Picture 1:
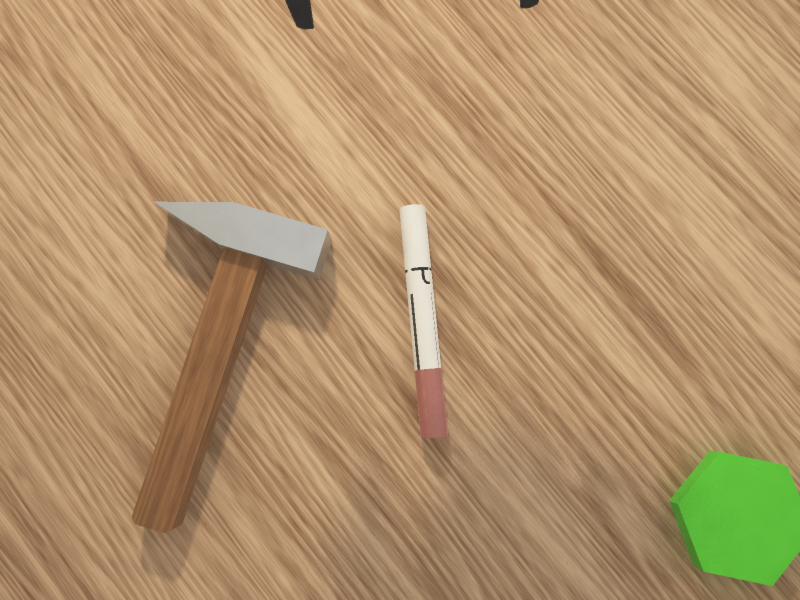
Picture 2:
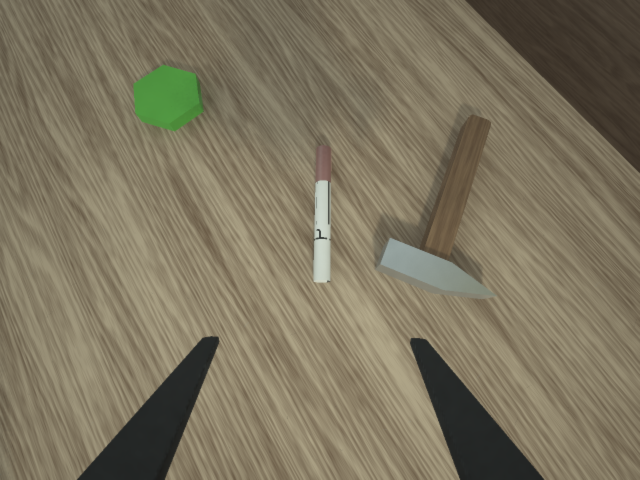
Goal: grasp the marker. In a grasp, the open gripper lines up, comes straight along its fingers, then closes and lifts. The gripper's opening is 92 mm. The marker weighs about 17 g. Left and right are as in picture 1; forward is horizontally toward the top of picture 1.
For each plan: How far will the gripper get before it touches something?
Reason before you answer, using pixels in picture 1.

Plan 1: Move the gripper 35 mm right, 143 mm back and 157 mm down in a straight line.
Path of the gripper's tip: (417, 17) to (468, 362)
Height above the table: 144 mm to -13 mm
After 196 mm, a finger hits the table at (545, 329).
Answer: About 196 mm
